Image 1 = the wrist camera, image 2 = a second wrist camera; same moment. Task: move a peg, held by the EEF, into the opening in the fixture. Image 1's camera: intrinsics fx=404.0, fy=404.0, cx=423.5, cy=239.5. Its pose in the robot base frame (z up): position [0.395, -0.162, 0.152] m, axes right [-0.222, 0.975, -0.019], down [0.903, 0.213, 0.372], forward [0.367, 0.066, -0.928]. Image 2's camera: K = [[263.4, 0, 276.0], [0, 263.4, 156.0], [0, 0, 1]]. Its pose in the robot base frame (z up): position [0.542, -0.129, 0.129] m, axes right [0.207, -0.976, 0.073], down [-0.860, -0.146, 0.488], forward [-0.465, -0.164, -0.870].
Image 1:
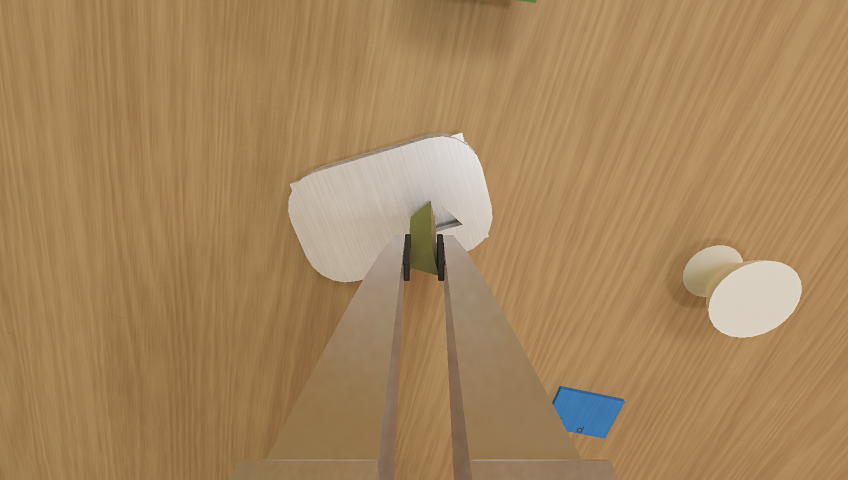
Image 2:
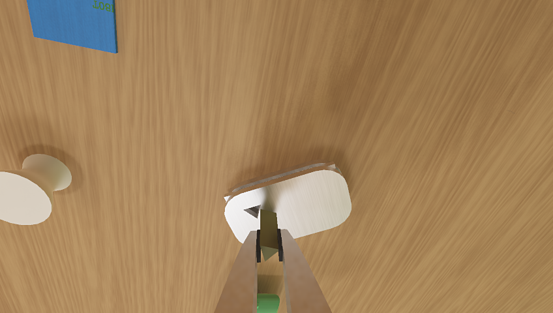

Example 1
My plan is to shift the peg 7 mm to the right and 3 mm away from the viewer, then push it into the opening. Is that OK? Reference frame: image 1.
Not yet. Tilt the peg's rear end 9° toward the viewer, pivoting on its tip. Roll it 35° anticlockwise, as seen from its rear end. Then make that move, and guide it straight in.
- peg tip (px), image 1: (425, 214)
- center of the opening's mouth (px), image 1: (446, 220)
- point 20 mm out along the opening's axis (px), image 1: (448, 241)
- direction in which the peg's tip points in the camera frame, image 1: [0.00, -0.52, 0.86]
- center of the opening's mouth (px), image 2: (253, 211)
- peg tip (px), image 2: (267, 214)
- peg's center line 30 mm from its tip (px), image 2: (268, 249)
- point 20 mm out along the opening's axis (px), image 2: (253, 237)
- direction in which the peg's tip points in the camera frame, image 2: [-0.05, -0.34, 0.94]
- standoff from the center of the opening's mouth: 1 mm
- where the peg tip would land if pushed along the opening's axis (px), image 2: (267, 213)
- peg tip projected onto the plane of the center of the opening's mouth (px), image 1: (425, 213)
